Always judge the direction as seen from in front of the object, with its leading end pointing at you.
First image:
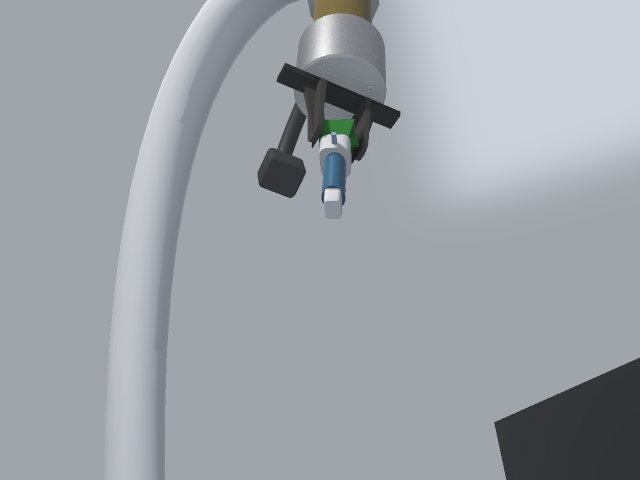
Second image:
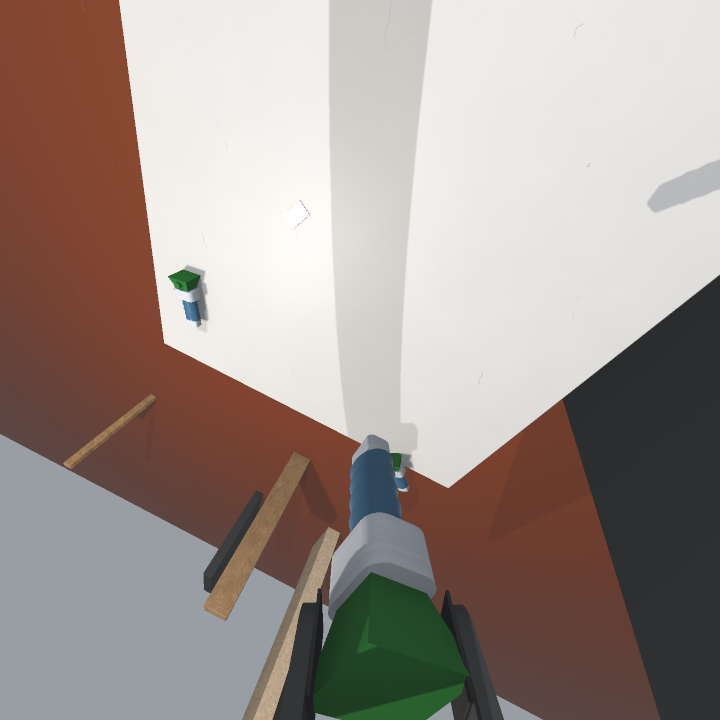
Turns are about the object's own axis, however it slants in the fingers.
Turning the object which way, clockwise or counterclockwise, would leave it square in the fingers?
clockwise

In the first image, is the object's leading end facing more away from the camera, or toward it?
toward
